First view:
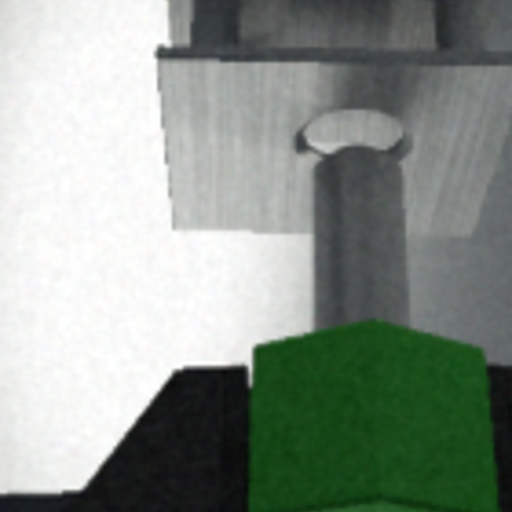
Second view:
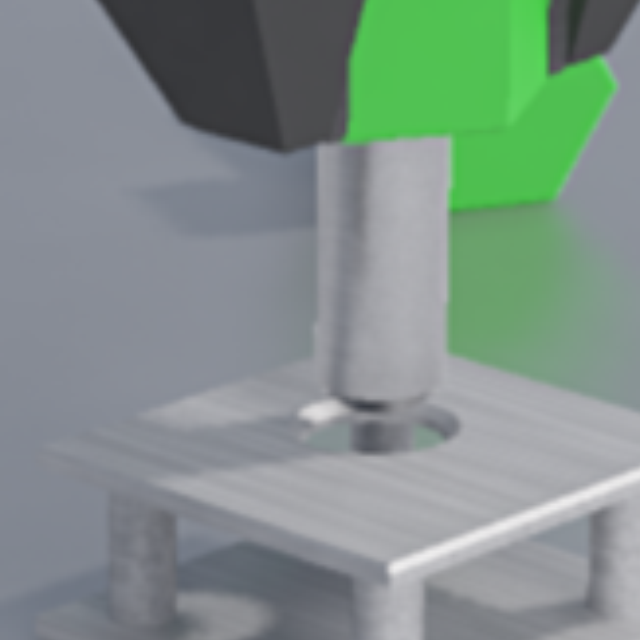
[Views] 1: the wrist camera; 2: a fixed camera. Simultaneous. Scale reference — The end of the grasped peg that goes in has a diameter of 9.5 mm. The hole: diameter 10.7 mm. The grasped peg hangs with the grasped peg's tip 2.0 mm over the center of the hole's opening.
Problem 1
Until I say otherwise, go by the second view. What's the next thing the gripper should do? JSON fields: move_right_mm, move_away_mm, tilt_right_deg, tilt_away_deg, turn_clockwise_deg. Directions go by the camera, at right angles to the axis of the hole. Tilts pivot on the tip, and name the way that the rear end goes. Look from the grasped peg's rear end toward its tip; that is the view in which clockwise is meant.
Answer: {"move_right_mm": -0.4, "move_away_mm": -0.1, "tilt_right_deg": 0, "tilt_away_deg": 0, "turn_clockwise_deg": 0}

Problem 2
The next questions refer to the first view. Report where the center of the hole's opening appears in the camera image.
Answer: [353, 142]

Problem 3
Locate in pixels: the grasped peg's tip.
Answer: [357, 160]

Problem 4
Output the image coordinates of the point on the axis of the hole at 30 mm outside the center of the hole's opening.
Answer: [361, 414]

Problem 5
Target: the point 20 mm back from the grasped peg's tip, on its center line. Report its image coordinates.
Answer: [362, 335]

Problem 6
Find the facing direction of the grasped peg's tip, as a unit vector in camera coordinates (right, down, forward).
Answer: [0.00, -0.85, 0.53]

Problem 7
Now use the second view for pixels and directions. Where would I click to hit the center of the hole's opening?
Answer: [375, 425]

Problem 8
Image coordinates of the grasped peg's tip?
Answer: [380, 400]

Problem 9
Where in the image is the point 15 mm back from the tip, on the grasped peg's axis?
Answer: [383, 208]

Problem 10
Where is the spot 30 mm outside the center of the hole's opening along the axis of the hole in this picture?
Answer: [381, 40]

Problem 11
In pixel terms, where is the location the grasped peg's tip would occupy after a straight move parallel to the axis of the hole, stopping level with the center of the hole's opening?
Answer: [380, 425]

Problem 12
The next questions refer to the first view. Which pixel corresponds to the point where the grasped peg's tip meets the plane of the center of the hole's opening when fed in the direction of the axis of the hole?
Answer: [356, 143]
